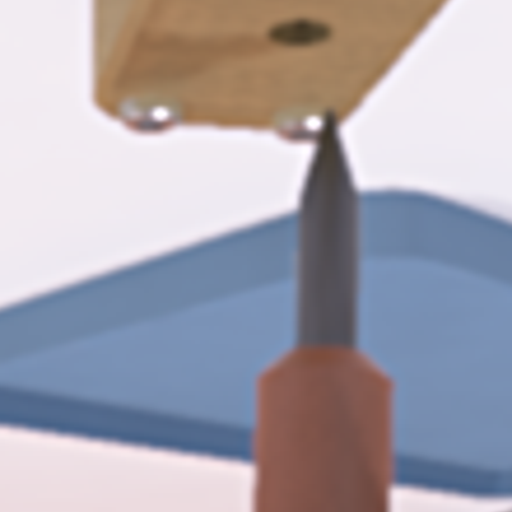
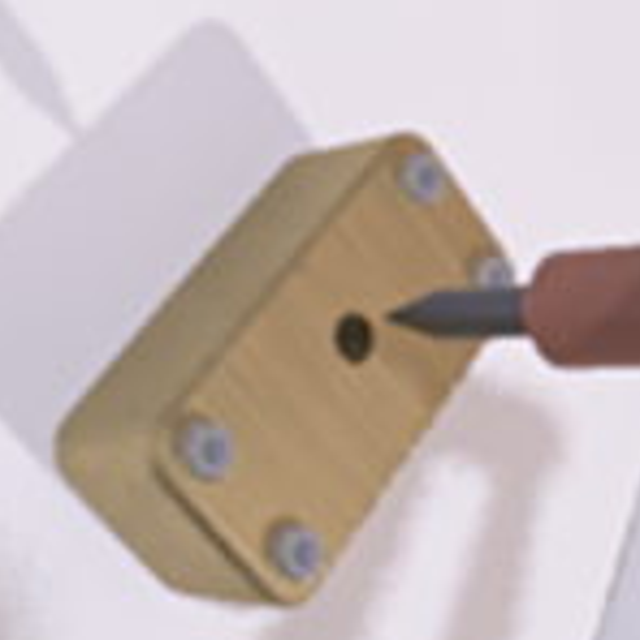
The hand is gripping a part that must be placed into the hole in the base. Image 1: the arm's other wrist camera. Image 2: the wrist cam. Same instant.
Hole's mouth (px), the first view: (300, 33)
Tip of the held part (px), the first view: (330, 110)
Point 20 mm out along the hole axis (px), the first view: (310, 257)
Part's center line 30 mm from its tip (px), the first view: (323, 462)
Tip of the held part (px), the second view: (386, 317)
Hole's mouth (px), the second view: (354, 338)
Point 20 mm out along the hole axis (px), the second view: (489, 326)
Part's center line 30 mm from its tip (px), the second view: (623, 307)
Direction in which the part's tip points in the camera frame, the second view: [-0.78, 0.10, 0.61]
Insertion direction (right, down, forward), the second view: [-0.76, 0.14, 0.64]
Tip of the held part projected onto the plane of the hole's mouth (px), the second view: (342, 321)
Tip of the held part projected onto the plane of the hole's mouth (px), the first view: (325, 36)
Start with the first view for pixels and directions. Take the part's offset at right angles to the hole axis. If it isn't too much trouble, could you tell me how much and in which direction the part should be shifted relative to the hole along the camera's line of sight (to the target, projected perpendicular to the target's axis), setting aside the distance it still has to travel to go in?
0.8 mm toward the camera
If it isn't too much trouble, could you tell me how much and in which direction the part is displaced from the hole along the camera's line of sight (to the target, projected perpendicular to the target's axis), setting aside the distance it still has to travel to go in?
0.8 mm away from the camera
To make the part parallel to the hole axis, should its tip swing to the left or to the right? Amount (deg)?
Left, 3°
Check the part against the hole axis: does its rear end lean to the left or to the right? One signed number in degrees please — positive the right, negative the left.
-3
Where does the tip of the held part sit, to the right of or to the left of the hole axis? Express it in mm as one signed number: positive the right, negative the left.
2.2
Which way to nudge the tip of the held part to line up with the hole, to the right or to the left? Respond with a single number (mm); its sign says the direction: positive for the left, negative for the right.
2.2
